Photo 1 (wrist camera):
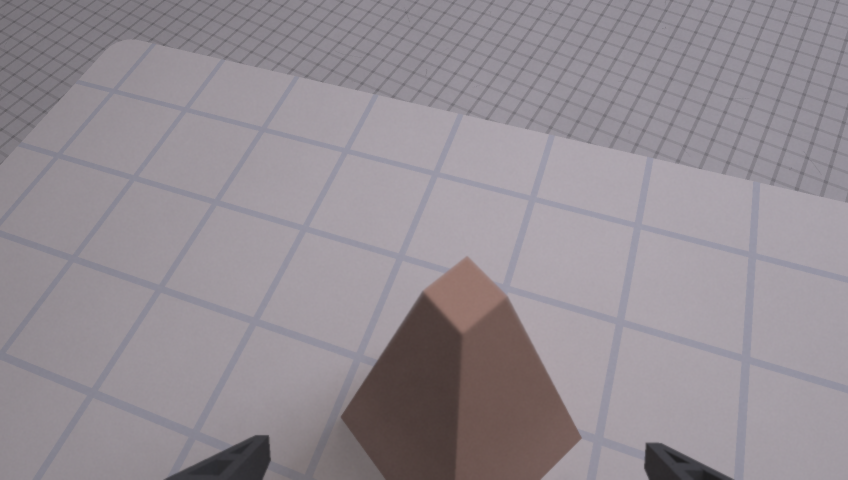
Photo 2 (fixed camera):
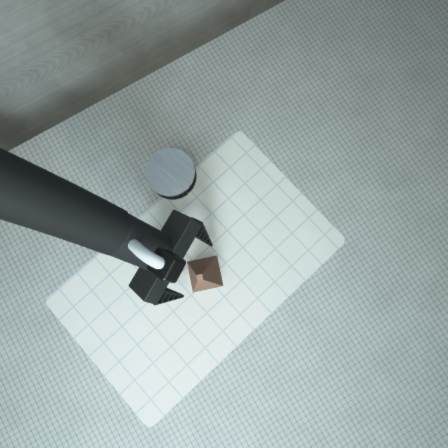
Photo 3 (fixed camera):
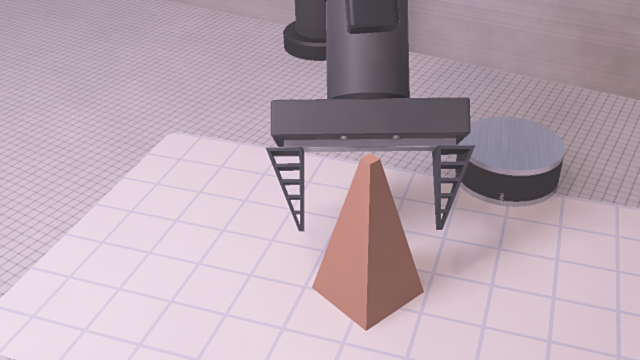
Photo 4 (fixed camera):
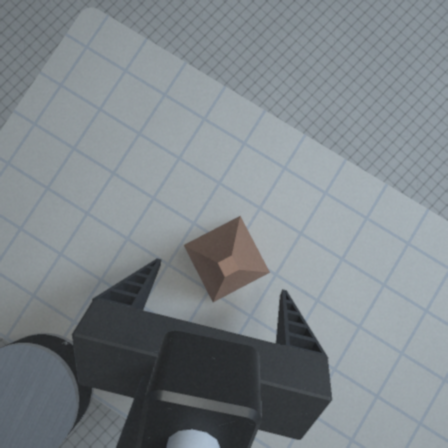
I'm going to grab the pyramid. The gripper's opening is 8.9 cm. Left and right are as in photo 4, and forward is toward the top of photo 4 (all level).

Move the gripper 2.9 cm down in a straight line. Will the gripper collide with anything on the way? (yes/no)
no
